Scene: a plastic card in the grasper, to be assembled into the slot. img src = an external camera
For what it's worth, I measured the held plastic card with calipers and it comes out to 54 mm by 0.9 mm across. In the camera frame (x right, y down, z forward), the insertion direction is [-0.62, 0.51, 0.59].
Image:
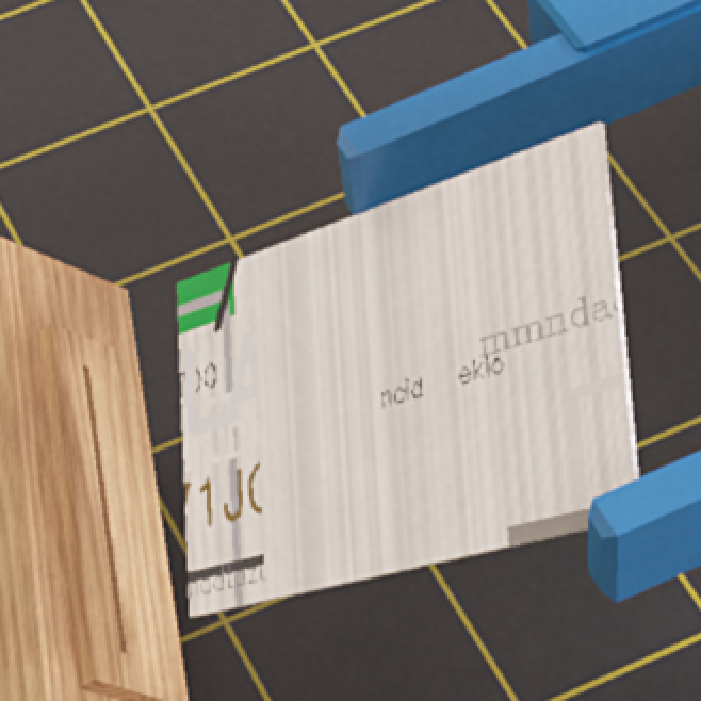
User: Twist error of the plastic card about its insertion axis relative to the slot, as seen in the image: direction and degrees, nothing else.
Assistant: counterclockwise 8°
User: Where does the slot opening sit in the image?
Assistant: [104, 503]
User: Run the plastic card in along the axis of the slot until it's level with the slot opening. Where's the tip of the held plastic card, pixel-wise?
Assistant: [104, 503]
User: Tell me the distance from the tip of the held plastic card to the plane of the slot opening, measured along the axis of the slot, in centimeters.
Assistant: 2.0 cm
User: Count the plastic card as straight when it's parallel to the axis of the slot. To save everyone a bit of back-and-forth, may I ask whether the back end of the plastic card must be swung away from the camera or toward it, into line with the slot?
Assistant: Away
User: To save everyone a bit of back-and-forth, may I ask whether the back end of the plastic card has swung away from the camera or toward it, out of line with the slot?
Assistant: Toward
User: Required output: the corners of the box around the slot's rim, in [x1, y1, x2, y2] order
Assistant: [84, 370, 126, 647]
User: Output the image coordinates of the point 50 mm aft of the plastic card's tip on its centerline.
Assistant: [418, 376]
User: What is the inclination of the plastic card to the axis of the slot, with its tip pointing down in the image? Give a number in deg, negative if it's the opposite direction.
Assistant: -13
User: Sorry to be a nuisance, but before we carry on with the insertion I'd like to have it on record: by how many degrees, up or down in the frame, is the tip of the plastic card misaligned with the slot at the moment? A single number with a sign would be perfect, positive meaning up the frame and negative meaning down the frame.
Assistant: +13°
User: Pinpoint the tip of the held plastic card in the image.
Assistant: [184, 446]
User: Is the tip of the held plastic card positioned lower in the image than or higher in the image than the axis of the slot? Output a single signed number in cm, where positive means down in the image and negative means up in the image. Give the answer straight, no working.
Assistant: 0.0
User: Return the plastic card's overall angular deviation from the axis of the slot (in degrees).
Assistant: 18°
